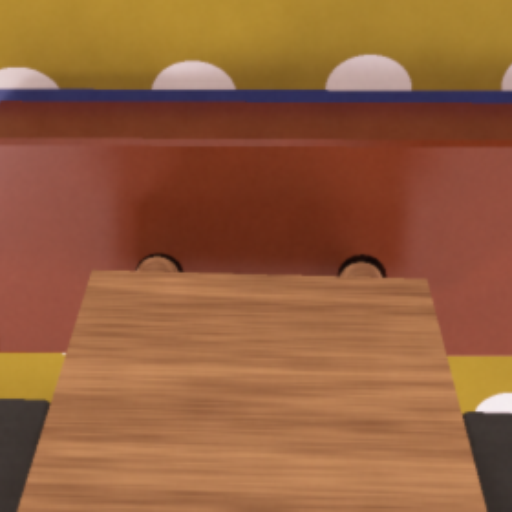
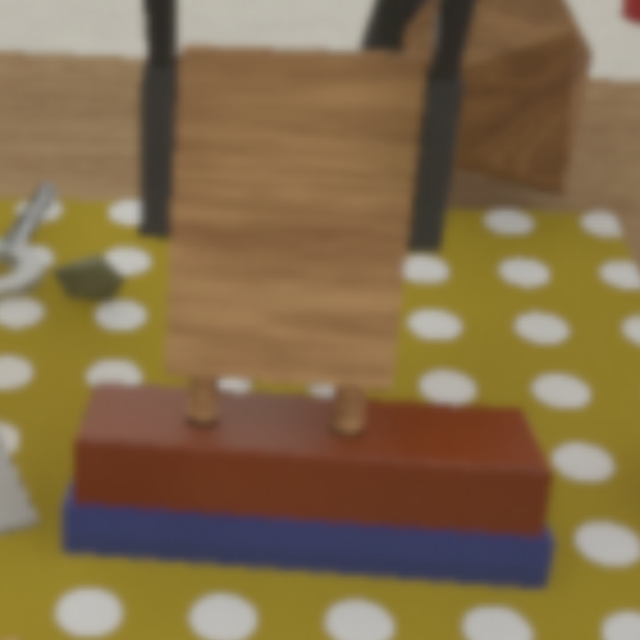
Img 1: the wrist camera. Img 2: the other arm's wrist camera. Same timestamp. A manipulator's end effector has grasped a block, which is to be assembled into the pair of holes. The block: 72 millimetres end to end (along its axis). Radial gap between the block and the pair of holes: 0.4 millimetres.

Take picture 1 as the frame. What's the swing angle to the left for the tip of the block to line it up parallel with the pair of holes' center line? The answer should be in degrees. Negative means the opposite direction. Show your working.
Tip at (259, 277)
30 mm back along its center line: (256, 401)
If it were straight, that would be at (255, 410)
The difference has a component of 0.2 px to the right
At about 8.58 px/mm, that's 0.2 / 8.58 = 0.0 mm
Its back end leans asin(0.0 / 30) = 0° that way
Answer: 0
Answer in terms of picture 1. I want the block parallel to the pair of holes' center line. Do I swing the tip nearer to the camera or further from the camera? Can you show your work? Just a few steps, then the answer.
If it were straight, the block would be seen about 31° from end-on
It's seen about 28° from end-on
Its back end leans 31 - 28 = 3° nearer to the camera, so its tip points further from the camera
Answer: nearer
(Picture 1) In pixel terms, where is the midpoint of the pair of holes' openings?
(260, 275)
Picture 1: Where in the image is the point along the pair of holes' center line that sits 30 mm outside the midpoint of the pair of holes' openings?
(257, 408)
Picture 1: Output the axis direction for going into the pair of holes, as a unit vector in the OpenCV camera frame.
[0.02, -0.31, 0.95]
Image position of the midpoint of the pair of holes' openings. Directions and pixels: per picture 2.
(274, 425)
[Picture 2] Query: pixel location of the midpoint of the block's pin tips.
(273, 423)
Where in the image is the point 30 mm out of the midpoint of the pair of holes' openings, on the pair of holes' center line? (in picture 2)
(285, 280)
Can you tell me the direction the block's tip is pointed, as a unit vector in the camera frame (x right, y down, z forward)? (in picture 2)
[-0.03, 0.94, 0.34]
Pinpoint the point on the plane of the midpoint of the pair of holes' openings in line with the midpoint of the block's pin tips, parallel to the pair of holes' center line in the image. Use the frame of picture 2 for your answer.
(273, 425)
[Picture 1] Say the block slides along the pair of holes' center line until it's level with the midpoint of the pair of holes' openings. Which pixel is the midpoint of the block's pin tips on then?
(259, 275)
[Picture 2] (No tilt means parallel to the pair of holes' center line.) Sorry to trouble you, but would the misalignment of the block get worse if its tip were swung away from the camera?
No
